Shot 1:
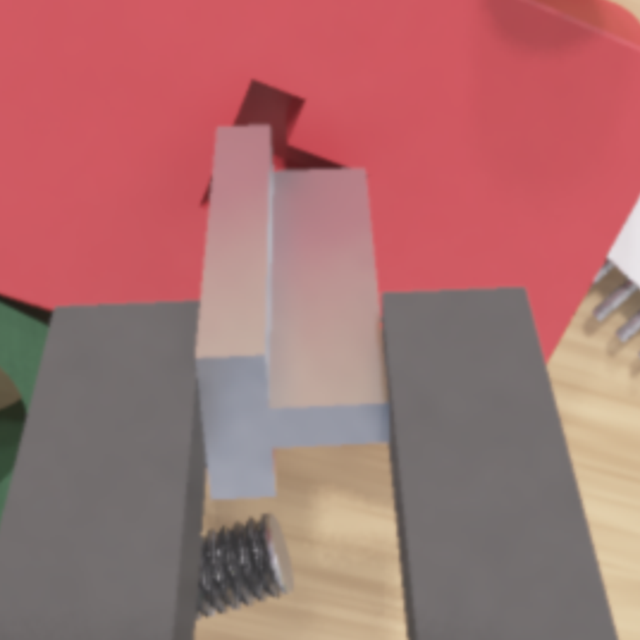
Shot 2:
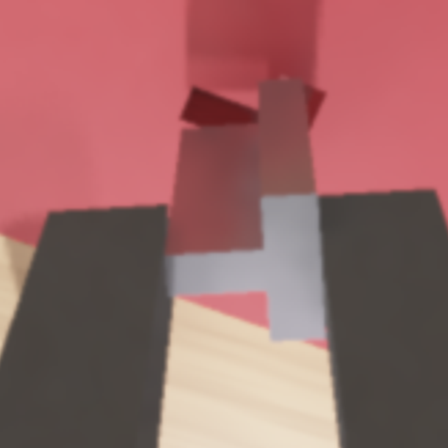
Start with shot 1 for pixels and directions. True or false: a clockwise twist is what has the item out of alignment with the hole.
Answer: False

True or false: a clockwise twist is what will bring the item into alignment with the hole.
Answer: True

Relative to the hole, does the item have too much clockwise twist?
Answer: No.

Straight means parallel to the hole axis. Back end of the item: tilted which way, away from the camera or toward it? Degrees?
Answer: Away from the camera, 7.0°

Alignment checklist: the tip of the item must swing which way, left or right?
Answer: left
